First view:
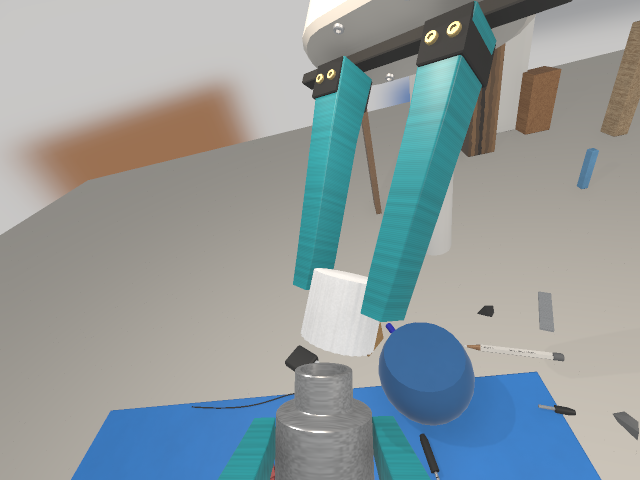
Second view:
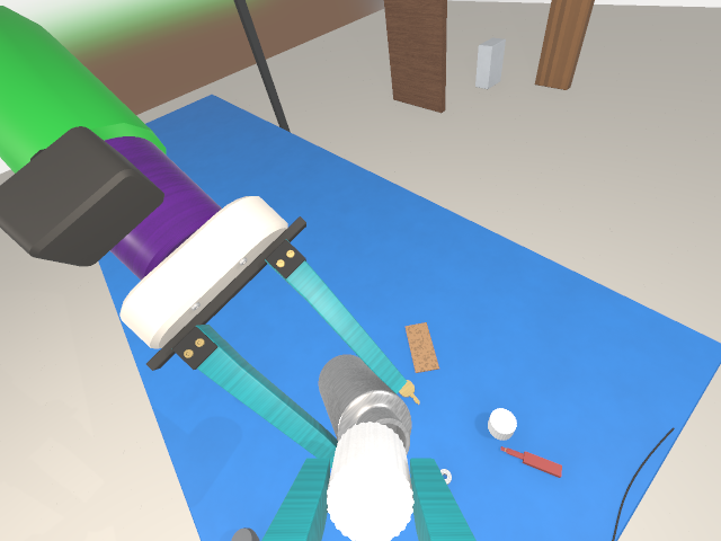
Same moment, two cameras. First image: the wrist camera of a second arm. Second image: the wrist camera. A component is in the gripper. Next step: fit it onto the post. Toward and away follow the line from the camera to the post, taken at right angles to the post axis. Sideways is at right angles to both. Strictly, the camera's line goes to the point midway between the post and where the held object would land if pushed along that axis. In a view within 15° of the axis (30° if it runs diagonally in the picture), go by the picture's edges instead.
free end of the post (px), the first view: (323, 368)
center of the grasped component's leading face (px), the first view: (336, 339)
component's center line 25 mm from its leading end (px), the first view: (348, 285)
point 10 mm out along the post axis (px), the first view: (323, 347)
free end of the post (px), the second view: (386, 445)
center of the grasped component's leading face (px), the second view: (370, 456)
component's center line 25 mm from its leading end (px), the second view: (370, 493)
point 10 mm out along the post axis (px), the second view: (392, 455)
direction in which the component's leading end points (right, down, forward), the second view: [0.04, -0.02, 1.00]
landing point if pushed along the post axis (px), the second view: (362, 441)
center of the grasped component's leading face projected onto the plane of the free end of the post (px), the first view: (337, 375)
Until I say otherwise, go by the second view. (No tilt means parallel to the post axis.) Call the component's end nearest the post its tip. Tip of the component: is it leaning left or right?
Right.
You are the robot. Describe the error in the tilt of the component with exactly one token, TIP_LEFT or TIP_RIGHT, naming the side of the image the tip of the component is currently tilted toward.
TIP_RIGHT
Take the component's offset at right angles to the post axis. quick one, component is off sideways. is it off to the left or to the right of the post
to the left
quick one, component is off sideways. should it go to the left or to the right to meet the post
to the right
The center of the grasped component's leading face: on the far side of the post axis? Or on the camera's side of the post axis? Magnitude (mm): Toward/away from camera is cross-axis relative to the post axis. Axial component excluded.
camera's side, 9.4 mm
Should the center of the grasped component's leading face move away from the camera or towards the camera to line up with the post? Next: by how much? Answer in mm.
away, 9.4 mm
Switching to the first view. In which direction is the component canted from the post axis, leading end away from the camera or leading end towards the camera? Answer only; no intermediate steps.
away
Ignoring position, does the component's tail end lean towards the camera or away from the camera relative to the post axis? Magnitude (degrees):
towards, 11°
